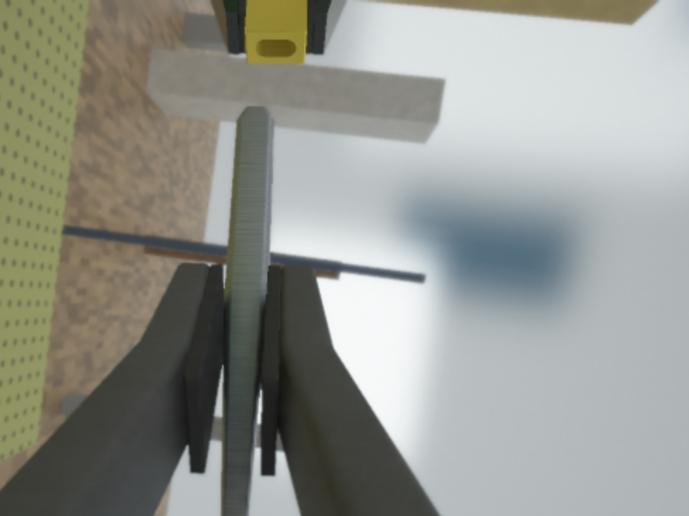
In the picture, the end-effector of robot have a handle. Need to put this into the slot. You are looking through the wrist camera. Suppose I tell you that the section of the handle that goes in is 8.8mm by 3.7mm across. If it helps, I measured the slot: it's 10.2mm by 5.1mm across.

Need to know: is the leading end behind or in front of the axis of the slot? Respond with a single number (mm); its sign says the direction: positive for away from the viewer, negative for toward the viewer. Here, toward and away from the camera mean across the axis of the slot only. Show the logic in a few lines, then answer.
Leading end at (256, 109), slot at (275, 48)
Gap along the axis ≈ 20.7 mm
Pushed straight in, it lands at (259, 47)
Its miss has a component of 0.4 px toward the viewer
Scale that way ≈ 3.46 px/mm
Offset = 0.4 / 3.46 = 0.1 mm
=> -0.1
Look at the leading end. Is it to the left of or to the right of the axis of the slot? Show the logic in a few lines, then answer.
Leading end at (256, 109), slot at (275, 48)
Gap along the axis ≈ 20.7 mm
Pushed straight in, it lands at (259, 47)
Its miss has a component of 16.2 px to the left
Scale that way ≈ 4.05 px/mm
Offset = 16.2 / 4.05 = 4.0 mm
=> left
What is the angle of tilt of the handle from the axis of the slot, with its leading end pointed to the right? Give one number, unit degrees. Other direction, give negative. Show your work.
Leading end at (256, 109)
50 mm back along its center line: (246, 296)
If it were straight, that would be at (246, 296)
The difference has a component of 0.0 px to the right
At about 5.07 px/mm, that's 0.0 / 5.07 = 0.0 mm
Its tail end leans asin(0.0 / 50) = 0° that way
=> 0
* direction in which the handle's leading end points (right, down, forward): [0.04, -0.90, 0.43]
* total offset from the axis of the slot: 4.0 mm
